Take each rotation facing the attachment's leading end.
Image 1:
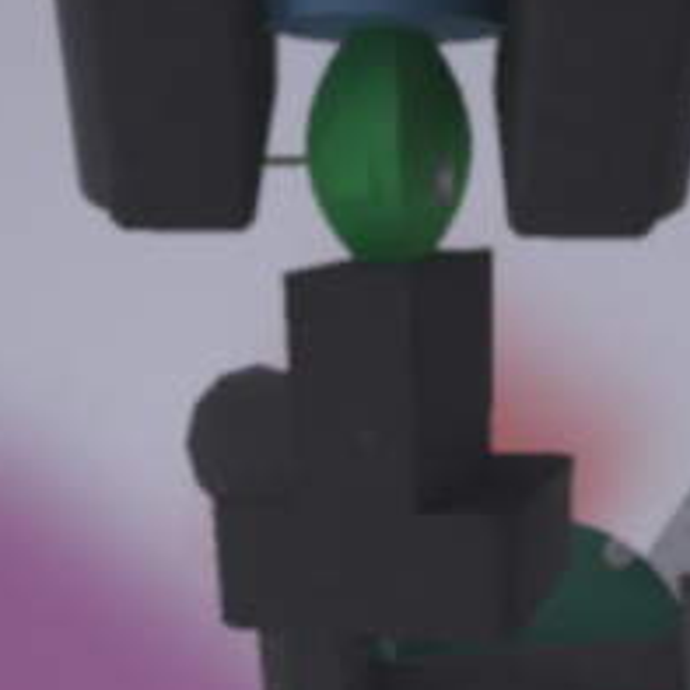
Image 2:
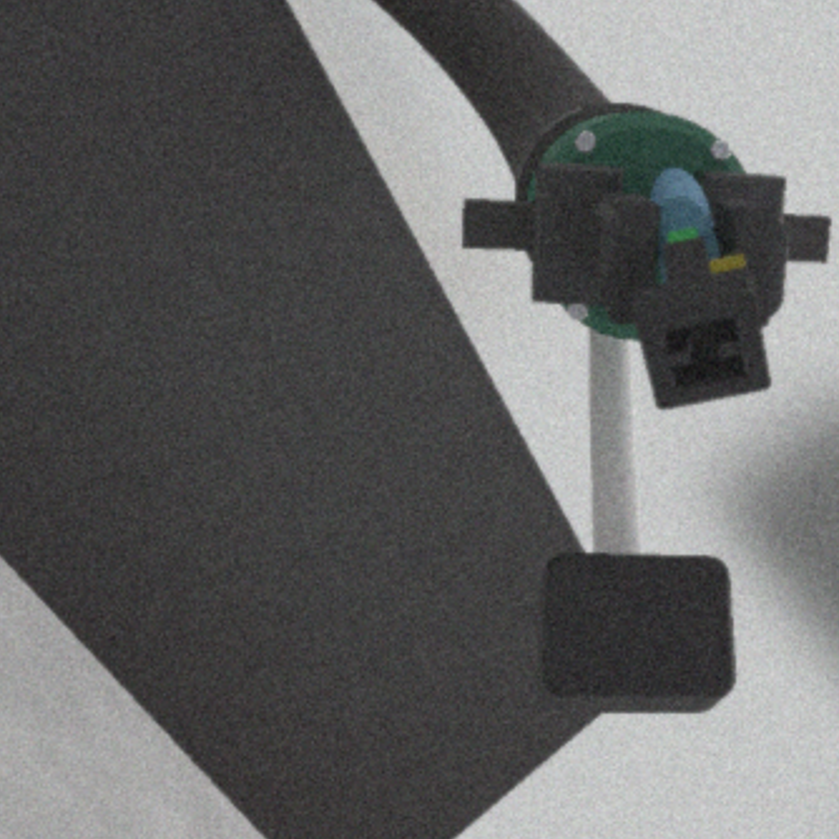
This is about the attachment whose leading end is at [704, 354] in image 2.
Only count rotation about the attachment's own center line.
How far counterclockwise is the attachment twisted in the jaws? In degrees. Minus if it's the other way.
18
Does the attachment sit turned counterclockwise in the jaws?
Yes
